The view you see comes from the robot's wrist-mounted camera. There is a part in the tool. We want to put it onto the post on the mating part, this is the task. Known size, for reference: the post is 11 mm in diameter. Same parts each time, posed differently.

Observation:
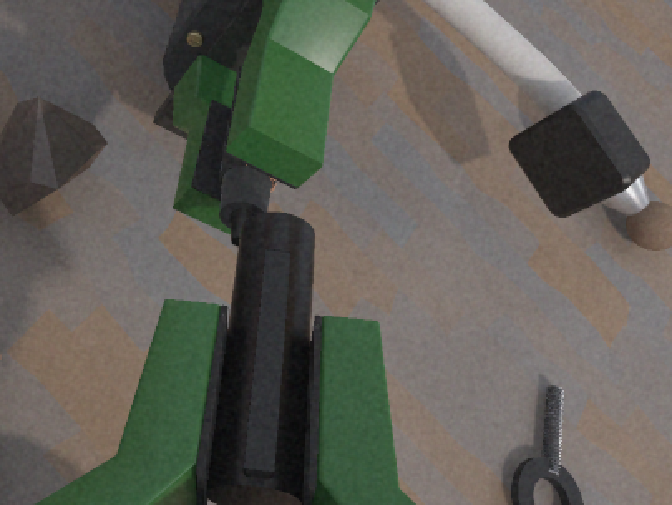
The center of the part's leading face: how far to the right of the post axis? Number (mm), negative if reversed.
7.5
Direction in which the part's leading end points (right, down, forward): [0.10, -0.74, 0.66]

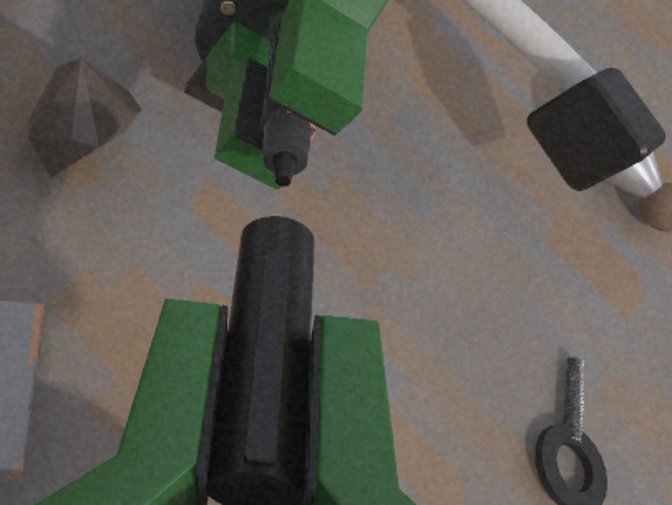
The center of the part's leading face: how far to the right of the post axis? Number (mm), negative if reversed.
0.0
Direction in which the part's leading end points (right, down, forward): [0.10, -0.67, 0.74]

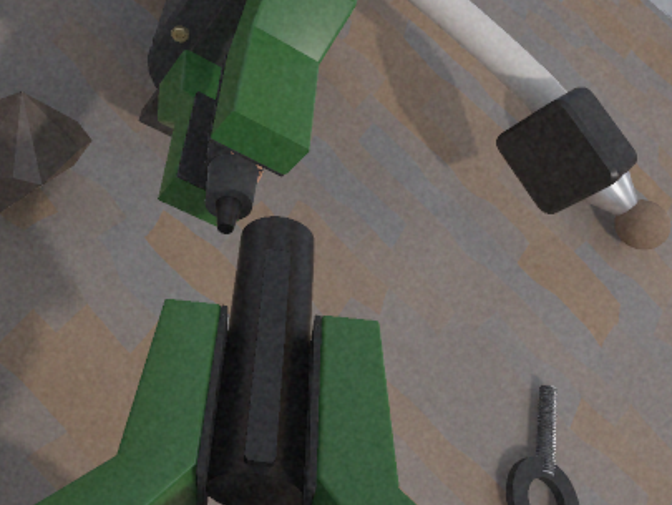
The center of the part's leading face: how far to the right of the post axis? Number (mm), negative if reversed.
10.6
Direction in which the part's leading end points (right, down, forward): [0.10, -0.67, 0.74]

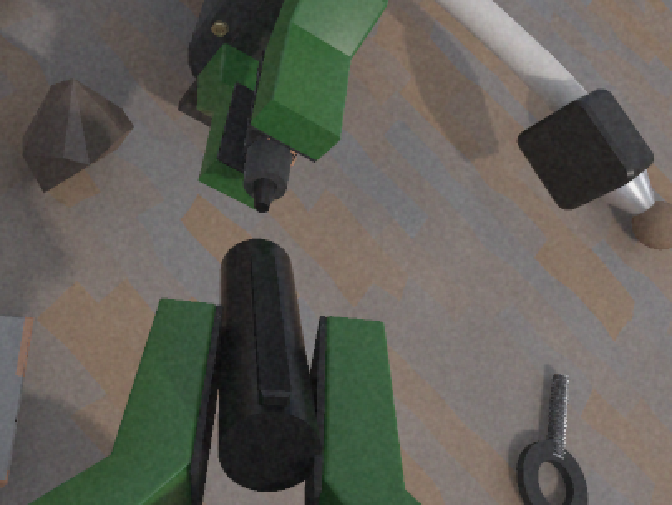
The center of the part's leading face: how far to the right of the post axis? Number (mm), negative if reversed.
0.7
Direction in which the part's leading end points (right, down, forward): [-0.03, -0.36, 0.93]

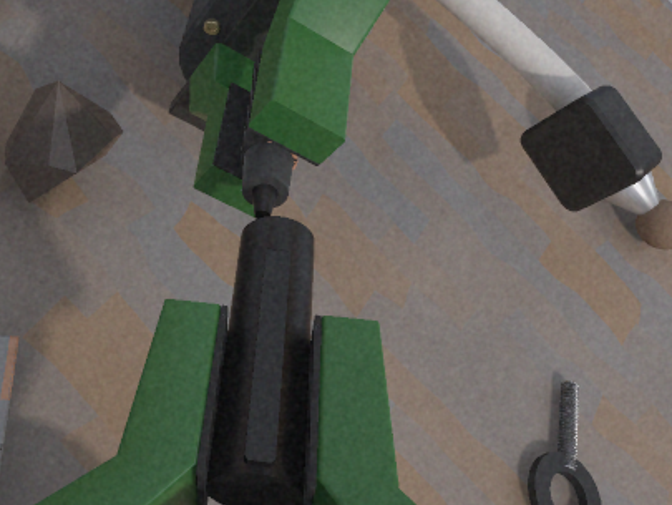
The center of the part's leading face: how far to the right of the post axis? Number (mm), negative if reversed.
3.6
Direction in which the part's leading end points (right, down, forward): [0.10, -0.67, 0.74]

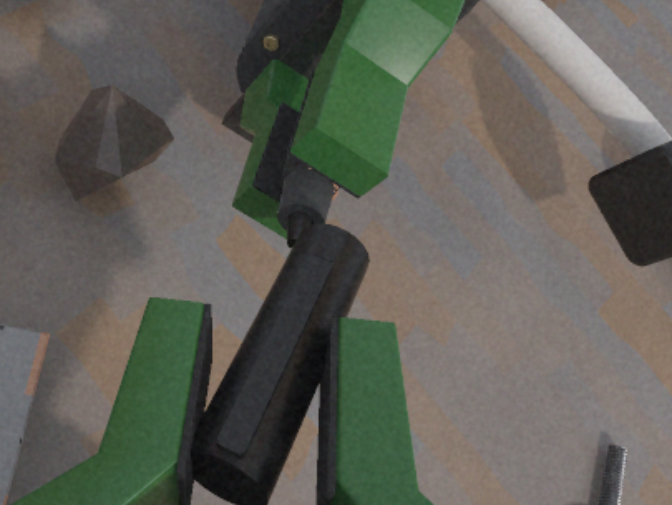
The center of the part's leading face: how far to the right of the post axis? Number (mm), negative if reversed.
7.7
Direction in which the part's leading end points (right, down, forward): [0.42, -0.61, 0.67]

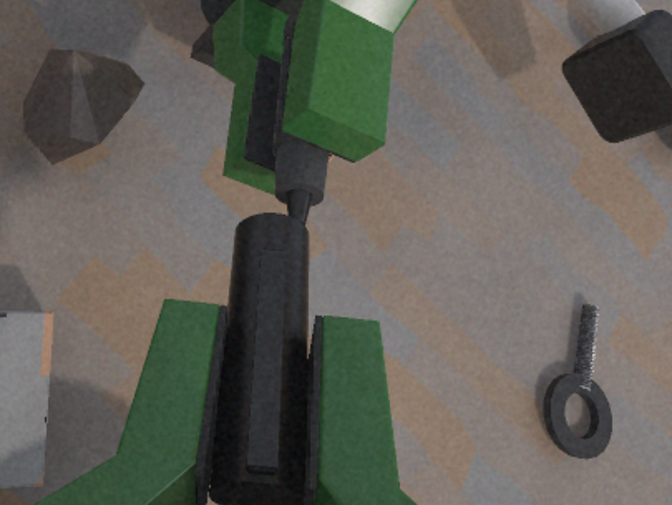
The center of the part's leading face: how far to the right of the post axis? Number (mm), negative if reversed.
-4.7
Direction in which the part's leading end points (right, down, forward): [0.07, -0.72, 0.69]
